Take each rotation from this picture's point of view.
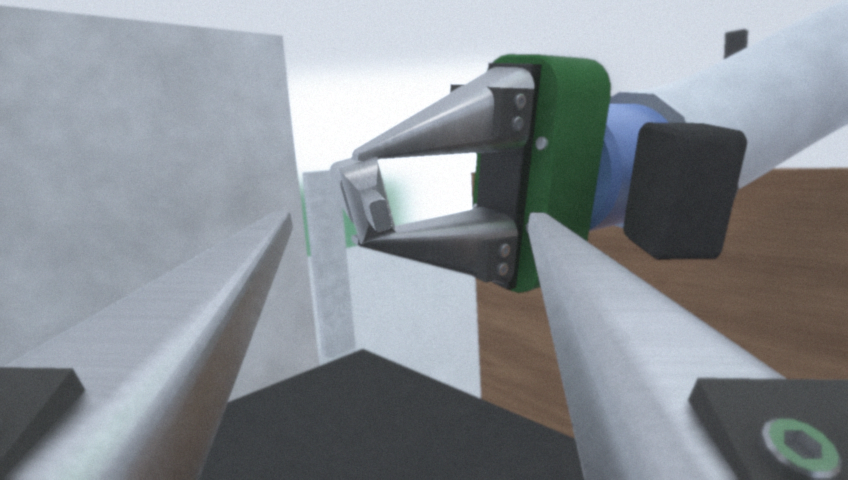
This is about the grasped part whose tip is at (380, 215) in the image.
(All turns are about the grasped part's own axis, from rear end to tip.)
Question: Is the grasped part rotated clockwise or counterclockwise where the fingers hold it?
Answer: counterclockwise
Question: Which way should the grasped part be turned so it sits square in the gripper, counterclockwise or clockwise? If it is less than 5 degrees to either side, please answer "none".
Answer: clockwise
